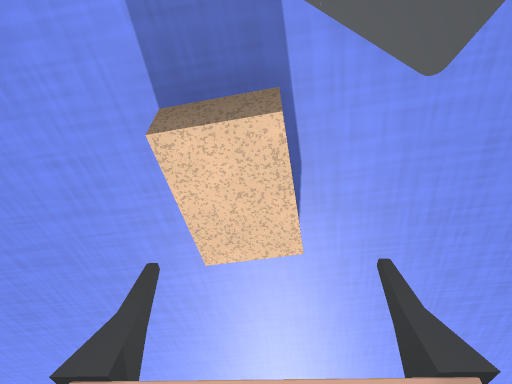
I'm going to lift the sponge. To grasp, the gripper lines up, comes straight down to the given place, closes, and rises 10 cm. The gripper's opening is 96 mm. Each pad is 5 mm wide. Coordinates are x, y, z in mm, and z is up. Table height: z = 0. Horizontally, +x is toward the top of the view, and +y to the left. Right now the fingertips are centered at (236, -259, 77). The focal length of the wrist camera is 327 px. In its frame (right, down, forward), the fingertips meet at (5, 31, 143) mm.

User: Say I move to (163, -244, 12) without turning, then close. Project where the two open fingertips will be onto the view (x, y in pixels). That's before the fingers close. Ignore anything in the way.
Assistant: (176, 256) and (307, 253)

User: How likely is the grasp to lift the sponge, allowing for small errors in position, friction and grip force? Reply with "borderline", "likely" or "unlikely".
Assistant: unlikely
